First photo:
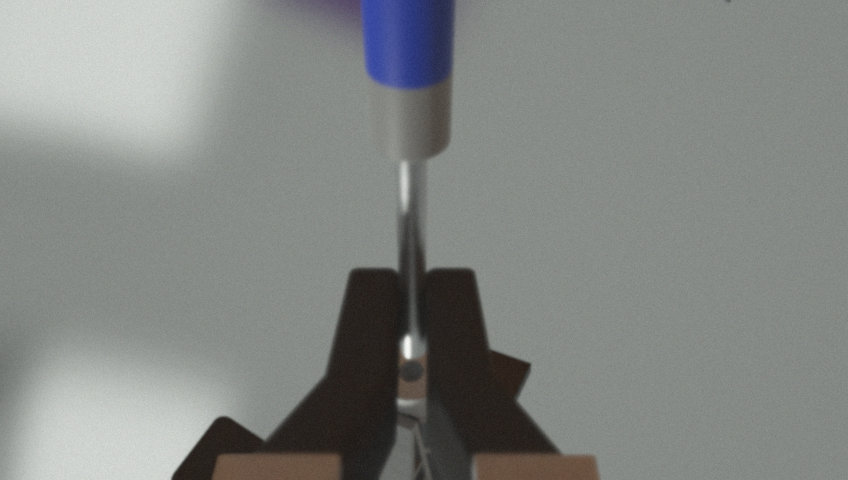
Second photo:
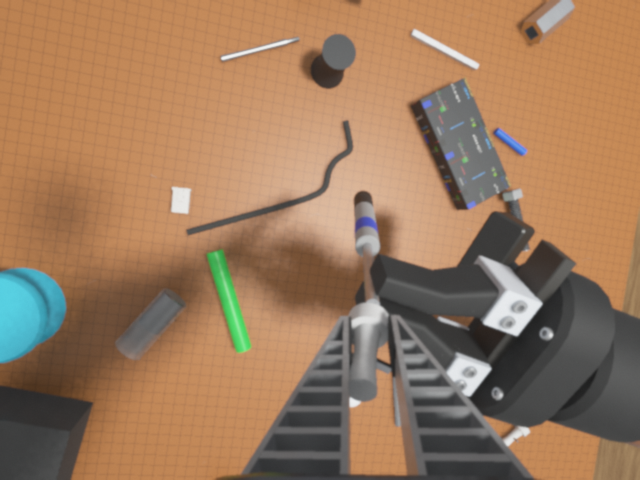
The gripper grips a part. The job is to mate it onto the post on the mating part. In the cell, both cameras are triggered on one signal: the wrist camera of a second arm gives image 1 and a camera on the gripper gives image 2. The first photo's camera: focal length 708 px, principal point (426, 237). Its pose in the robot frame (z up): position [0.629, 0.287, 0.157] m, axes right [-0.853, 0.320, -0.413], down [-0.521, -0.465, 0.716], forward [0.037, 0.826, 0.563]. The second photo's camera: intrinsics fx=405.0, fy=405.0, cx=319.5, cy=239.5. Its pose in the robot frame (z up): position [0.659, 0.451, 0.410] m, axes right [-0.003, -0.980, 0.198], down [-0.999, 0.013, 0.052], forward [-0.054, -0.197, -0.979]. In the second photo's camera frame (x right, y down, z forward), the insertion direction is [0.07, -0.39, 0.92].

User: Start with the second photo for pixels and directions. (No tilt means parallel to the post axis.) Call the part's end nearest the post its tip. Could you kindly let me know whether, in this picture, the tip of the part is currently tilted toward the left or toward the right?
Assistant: The tip is tilted toward the right.
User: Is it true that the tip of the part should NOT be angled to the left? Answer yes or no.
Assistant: no
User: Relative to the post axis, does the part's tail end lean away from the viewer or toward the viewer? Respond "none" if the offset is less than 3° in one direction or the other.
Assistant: away
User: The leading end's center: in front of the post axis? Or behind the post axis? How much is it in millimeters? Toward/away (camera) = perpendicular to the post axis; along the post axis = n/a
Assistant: in front, 1.8 mm
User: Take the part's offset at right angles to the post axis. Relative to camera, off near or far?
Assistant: Near
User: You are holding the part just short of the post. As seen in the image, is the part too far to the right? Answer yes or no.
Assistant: No
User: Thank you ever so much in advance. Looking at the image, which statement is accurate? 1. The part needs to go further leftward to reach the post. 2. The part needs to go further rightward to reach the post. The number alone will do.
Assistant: 2
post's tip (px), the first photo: (413, 348)
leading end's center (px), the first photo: (411, 371)
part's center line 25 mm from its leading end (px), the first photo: (423, 421)
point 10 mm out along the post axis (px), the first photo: (413, 374)
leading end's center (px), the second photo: (368, 319)
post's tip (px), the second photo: (372, 304)
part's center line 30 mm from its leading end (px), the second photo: (362, 382)
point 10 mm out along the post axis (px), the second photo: (373, 319)
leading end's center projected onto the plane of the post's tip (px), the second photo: (367, 301)
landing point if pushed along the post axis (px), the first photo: (410, 338)
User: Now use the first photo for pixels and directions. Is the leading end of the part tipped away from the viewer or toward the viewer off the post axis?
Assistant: toward
